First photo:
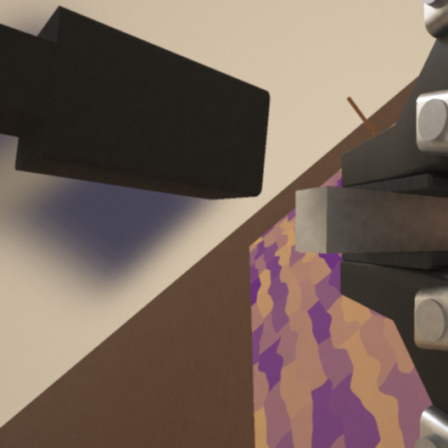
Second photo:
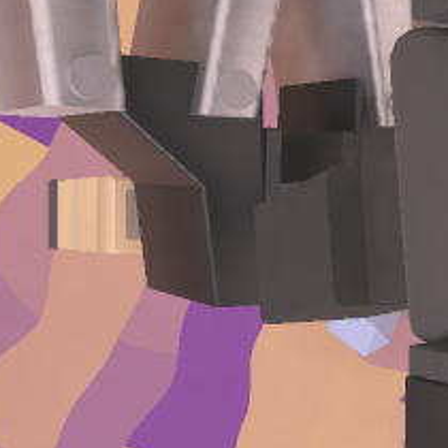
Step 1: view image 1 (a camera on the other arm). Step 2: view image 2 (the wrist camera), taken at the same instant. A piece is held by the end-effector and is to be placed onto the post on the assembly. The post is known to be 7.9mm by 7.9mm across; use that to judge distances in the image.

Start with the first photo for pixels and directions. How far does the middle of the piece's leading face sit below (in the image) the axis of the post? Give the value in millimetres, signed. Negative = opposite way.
-7.8
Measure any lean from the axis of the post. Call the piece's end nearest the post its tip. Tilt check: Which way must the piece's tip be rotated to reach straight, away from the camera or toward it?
The tip must be rotated 9° toward the camera.
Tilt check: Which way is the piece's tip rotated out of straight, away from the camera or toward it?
The tip is rotated 9° away from the camera.
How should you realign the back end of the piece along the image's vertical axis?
Tilt it down
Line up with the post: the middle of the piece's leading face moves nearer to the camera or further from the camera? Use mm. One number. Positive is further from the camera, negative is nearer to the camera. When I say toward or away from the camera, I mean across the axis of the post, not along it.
-5.6
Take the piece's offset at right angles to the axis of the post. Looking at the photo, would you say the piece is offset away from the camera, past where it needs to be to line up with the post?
Yes
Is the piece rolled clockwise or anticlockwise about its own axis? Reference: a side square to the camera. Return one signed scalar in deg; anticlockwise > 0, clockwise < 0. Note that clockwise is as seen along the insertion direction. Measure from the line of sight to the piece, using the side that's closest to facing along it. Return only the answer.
14
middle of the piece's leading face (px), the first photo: (239, 149)
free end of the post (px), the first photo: (310, 220)
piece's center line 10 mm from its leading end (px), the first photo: (146, 124)
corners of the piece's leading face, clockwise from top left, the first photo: (219, 109), (272, 90), (262, 197), (210, 200)
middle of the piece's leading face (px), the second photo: (314, 262)
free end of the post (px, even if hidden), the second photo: (354, 216)
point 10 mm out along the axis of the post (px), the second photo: (400, 217)
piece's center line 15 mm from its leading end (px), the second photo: (377, 240)
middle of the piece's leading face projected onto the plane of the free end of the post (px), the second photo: (284, 259)
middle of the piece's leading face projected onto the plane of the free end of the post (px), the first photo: (294, 157)
